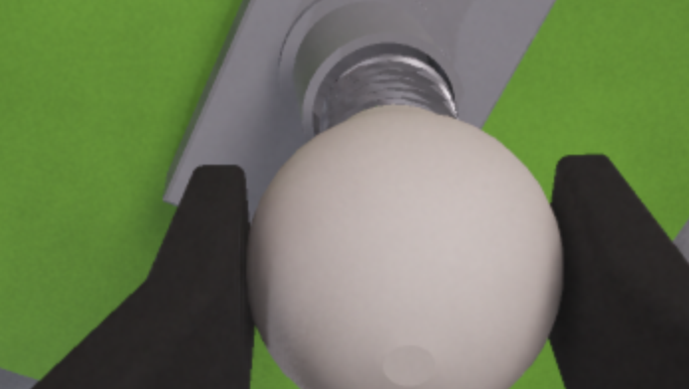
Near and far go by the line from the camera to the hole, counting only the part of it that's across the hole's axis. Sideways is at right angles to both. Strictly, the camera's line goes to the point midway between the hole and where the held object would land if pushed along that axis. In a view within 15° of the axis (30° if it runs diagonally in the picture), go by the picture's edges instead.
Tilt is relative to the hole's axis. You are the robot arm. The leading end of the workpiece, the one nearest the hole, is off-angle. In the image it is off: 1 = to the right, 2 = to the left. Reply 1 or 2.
1

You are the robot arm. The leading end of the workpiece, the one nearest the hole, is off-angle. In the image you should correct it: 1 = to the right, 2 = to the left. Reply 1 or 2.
2

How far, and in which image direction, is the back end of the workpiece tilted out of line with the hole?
8° to the left
